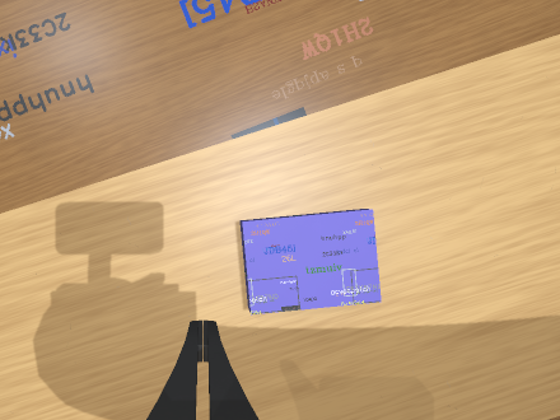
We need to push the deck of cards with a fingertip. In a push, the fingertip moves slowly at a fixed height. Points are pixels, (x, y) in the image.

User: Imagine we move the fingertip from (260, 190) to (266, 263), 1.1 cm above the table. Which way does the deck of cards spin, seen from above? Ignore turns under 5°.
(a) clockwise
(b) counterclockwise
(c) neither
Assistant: b
